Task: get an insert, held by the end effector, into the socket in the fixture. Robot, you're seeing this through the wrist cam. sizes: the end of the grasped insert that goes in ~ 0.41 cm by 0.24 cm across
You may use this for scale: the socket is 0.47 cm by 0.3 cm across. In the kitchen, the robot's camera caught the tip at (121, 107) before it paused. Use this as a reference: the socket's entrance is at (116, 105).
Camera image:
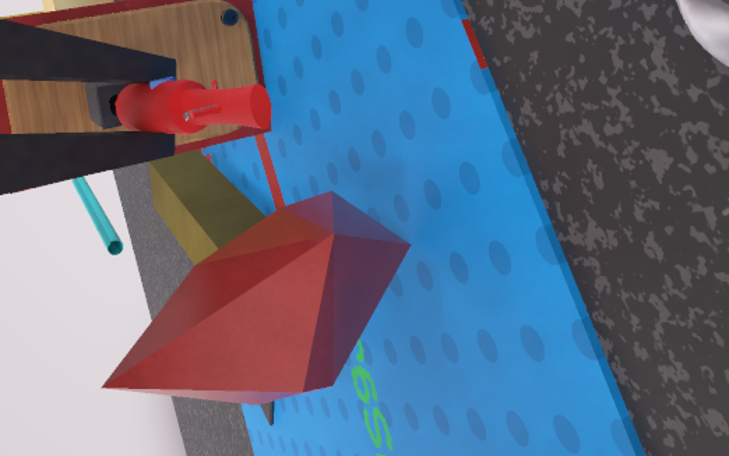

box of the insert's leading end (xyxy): [115, 97, 127, 116]
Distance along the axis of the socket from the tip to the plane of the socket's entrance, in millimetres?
Hard to tell from nearly end-on: roughly 0 to 7 mm. A side view would settle it.
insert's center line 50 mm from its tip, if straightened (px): (185, 142)
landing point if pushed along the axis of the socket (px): (117, 105)
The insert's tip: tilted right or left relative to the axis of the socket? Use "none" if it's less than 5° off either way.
left
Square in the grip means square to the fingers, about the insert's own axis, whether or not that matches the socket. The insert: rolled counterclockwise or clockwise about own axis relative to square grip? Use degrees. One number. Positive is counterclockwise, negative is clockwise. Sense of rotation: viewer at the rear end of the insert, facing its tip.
12.5
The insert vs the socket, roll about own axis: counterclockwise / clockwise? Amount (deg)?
0.0°
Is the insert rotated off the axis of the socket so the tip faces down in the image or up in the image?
down
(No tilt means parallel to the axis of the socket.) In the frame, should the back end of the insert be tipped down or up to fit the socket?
down
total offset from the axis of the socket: 0.2 mm
